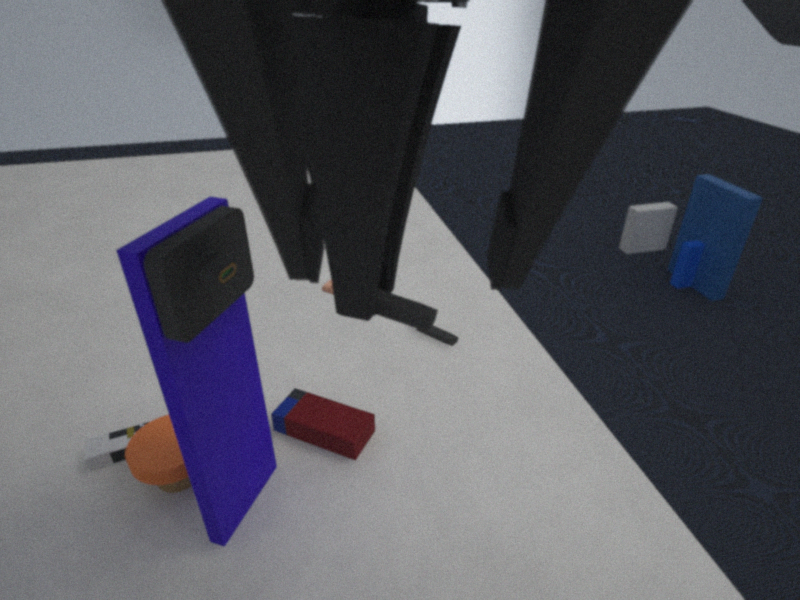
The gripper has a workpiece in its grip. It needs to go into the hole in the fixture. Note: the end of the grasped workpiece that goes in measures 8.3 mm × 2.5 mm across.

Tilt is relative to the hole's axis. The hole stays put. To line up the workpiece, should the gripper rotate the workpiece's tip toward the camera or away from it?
Rotate the tip 2° away from the camera.
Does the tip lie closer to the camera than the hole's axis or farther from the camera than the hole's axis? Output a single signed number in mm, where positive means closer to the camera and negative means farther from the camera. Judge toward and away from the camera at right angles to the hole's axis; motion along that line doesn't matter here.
-3.3
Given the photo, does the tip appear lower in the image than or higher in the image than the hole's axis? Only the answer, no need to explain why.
higher
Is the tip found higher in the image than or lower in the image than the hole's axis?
higher
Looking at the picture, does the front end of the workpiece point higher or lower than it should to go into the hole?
higher
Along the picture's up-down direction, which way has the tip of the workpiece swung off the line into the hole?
Upward
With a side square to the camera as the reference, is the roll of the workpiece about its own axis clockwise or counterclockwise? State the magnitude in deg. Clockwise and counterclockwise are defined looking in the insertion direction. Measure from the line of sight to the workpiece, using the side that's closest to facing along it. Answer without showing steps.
counterclockwise, 31°
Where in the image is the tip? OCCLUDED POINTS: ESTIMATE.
(326, 284)
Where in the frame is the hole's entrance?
(227, 272)
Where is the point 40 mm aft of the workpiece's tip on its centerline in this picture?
(427, 318)
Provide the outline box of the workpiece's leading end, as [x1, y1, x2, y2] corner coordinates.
[321, 278, 331, 291]
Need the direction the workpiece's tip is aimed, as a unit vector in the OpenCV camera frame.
[-0.92, -0.30, 0.23]
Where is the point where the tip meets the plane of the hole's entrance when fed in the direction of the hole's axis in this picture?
(233, 268)
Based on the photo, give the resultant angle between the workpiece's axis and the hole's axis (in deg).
8°
